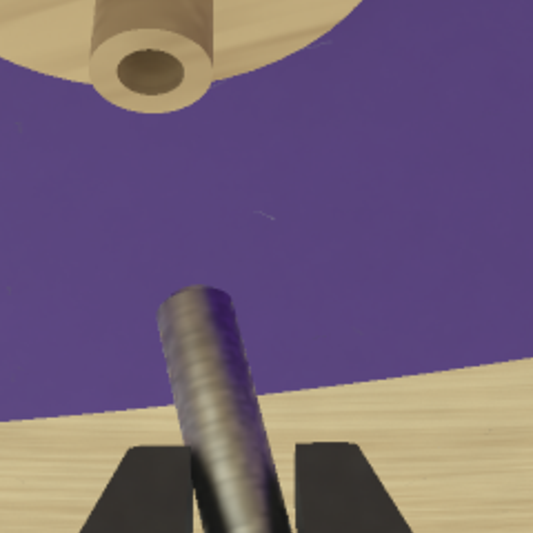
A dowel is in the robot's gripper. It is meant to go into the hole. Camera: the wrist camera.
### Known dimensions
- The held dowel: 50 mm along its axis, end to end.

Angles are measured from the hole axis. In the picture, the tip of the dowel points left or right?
left
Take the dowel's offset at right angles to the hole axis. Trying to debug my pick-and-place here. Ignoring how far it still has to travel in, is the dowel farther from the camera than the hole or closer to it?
Closer
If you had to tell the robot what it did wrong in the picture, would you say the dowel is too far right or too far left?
I'd say it's too far right.
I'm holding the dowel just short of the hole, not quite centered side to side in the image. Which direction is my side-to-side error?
Rightward.
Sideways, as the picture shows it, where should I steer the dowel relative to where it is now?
Further left
